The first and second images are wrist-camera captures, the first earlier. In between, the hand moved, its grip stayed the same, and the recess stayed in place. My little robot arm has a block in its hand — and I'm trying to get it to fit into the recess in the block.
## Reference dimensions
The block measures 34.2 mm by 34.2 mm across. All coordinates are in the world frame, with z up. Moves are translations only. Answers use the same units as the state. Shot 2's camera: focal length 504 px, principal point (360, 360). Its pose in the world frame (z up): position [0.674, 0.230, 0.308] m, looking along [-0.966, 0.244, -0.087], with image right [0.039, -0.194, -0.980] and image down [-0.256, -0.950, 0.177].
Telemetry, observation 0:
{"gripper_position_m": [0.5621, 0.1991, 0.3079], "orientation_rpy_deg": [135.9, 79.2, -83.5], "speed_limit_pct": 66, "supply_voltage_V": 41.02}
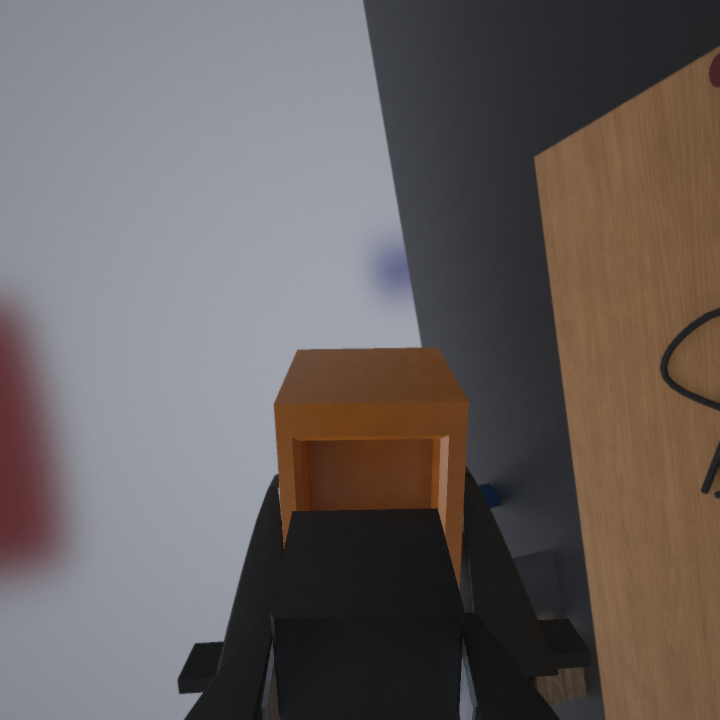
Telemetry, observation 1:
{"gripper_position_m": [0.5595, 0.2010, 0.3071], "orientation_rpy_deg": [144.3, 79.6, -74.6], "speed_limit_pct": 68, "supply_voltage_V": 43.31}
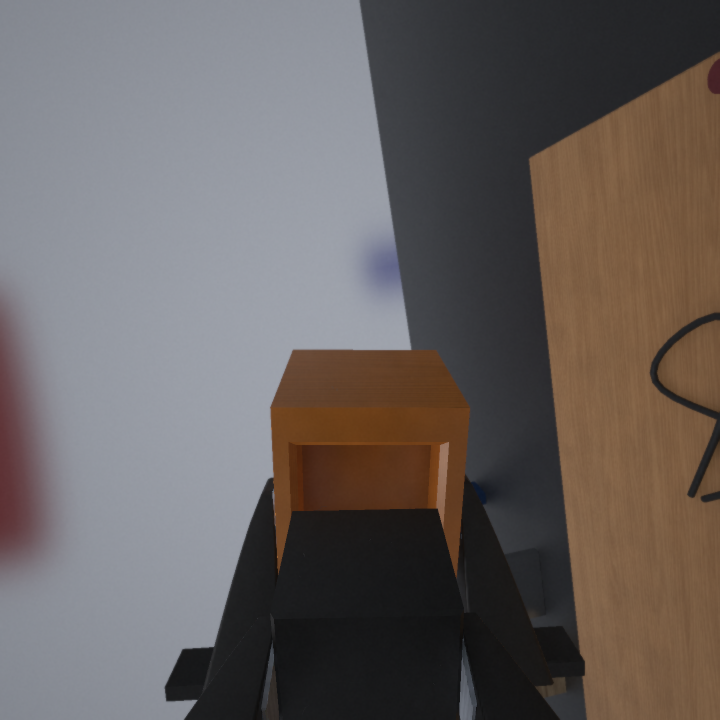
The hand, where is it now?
[0.5595, 0.2010, 0.3071]
